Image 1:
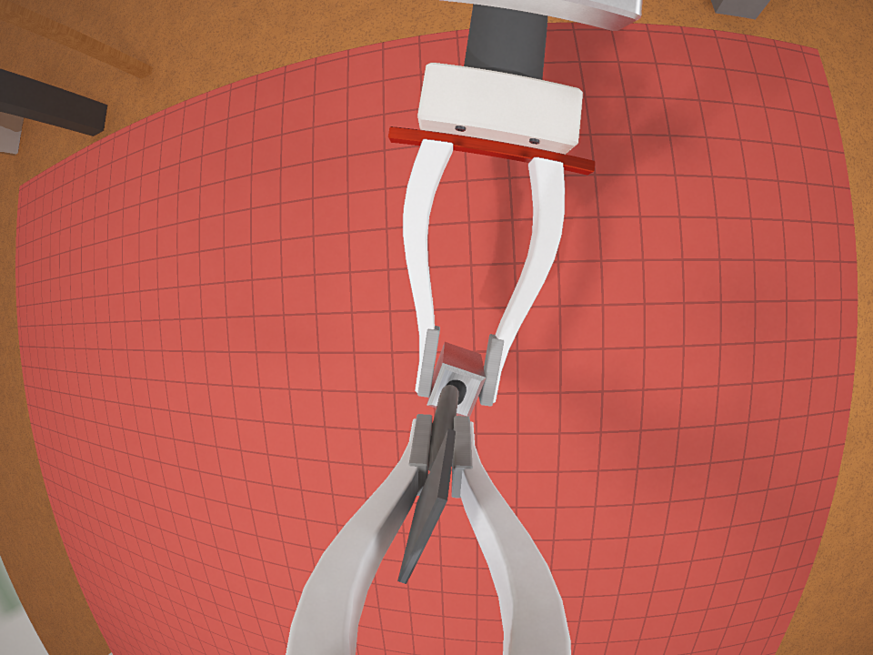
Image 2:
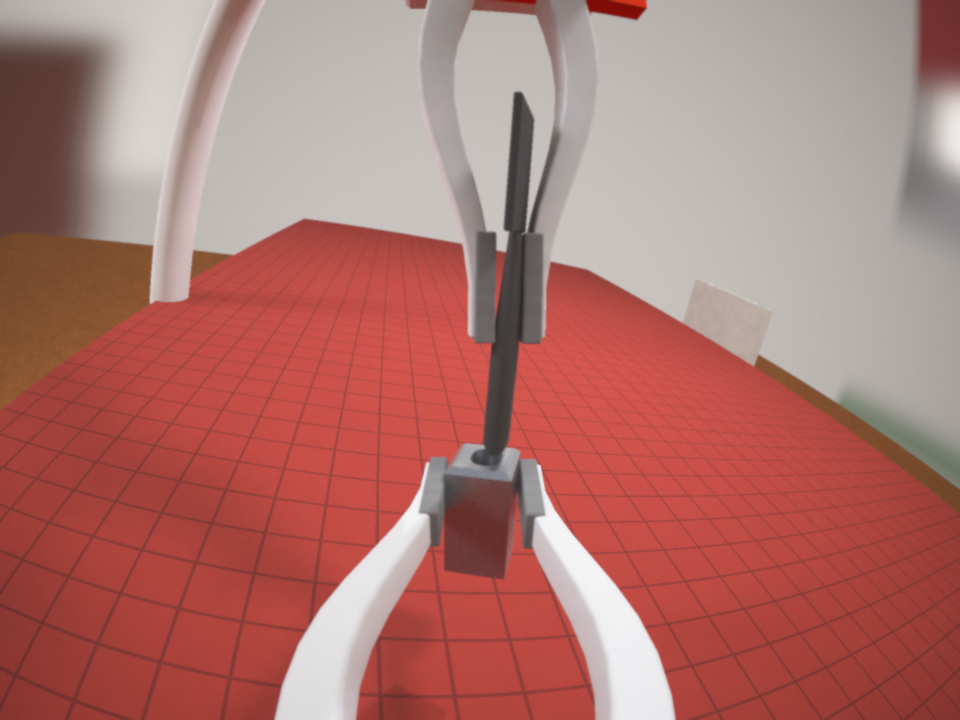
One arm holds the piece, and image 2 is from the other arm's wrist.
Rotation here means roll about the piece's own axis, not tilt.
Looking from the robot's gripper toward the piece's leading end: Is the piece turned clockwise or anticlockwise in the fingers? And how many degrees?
Clockwise, 17.7°
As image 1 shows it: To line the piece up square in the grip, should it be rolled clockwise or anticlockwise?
Anticlockwise
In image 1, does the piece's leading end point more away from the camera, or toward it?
Away
